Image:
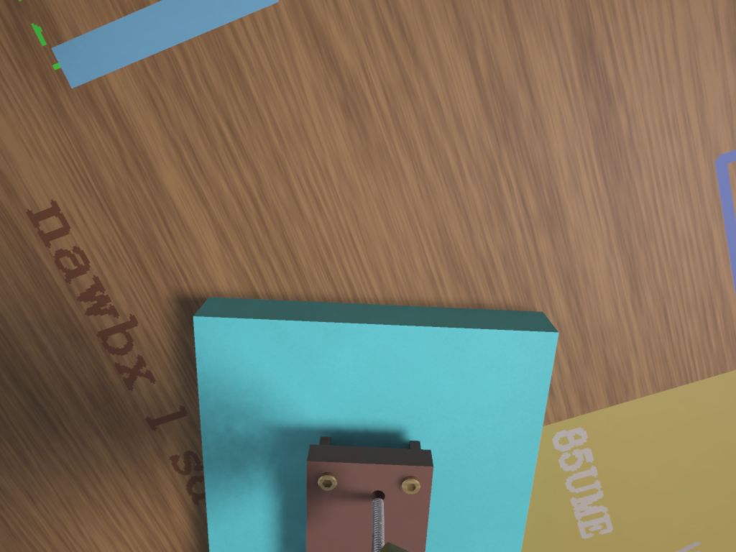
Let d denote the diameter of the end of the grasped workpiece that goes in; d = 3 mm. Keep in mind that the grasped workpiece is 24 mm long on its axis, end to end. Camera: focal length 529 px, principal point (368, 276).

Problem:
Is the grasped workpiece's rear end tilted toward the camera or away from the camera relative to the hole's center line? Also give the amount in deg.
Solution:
toward, 1 deg
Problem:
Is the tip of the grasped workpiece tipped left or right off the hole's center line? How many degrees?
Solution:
0 deg
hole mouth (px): (378, 496)
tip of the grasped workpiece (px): (378, 502)
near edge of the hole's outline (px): (378, 490)
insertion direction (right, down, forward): [0.01, -0.32, 0.95]
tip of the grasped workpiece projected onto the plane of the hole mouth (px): (378, 497)
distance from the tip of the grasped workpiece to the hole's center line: 0.3 mm
